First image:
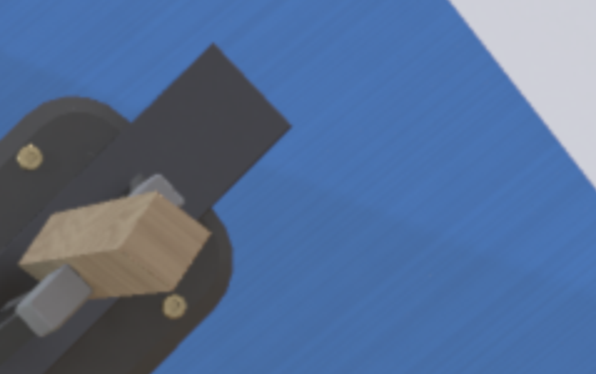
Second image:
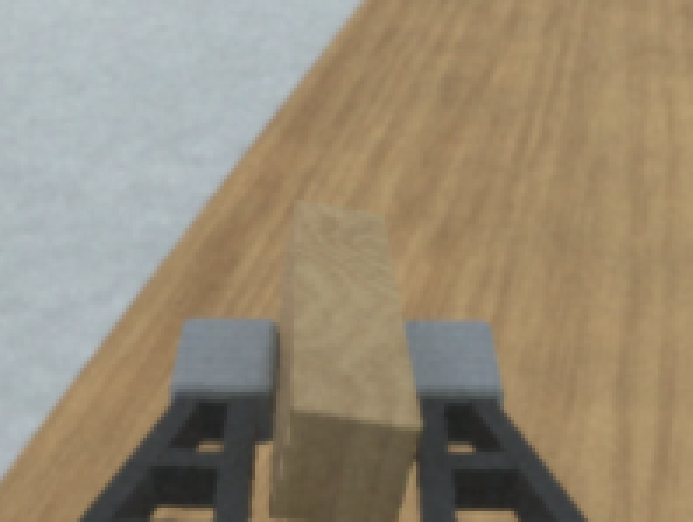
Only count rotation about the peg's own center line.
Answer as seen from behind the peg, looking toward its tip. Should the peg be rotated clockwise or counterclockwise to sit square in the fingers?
Counterclockwise
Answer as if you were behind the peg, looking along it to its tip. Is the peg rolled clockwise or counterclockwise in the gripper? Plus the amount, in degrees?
11 degrees clockwise
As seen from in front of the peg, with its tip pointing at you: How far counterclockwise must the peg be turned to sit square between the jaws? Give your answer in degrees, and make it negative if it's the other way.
-11
